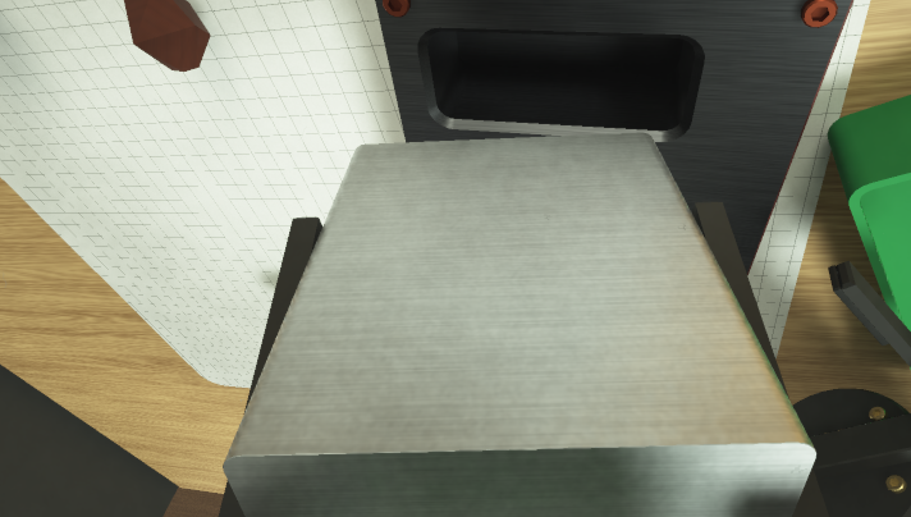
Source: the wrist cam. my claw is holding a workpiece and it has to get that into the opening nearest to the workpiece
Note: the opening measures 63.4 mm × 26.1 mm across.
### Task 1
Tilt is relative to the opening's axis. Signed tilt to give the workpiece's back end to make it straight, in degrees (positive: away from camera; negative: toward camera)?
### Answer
+14.8°
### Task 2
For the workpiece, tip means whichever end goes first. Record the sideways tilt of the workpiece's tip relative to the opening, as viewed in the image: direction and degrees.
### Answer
Left, 8.7°
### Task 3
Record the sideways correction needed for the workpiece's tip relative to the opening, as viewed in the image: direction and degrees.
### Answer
Right, 8.7°
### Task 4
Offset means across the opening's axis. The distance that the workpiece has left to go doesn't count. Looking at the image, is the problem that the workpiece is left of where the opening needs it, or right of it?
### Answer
It's left of it.
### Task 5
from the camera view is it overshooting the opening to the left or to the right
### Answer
to the left
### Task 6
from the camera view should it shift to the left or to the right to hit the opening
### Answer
to the right
